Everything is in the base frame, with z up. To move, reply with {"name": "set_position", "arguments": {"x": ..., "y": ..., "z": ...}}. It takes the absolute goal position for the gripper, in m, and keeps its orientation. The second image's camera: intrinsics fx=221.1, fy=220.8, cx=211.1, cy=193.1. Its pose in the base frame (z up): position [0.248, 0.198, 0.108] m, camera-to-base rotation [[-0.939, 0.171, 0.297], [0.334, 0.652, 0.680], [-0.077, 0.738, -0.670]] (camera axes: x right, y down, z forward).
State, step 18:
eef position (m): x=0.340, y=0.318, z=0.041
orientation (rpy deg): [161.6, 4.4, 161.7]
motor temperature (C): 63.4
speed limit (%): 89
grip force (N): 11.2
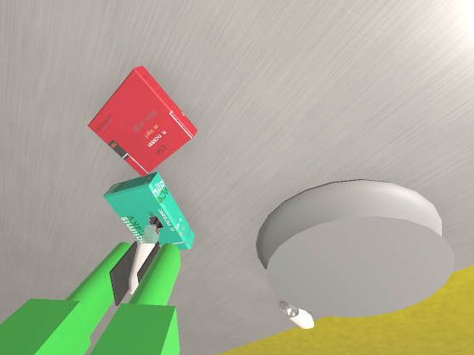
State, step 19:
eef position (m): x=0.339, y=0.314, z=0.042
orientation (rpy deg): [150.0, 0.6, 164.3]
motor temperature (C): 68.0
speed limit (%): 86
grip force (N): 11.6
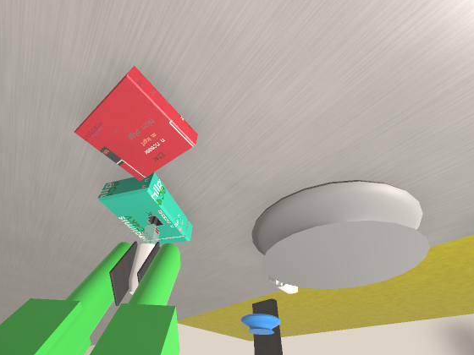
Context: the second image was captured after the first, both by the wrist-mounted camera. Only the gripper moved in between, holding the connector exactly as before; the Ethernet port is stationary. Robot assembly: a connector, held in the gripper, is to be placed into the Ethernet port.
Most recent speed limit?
86%

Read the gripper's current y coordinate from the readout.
0.314 m

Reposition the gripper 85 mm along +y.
{"name": "set_position", "arguments": {"x": 0.339, "y": 0.399, "z": 0.042}}
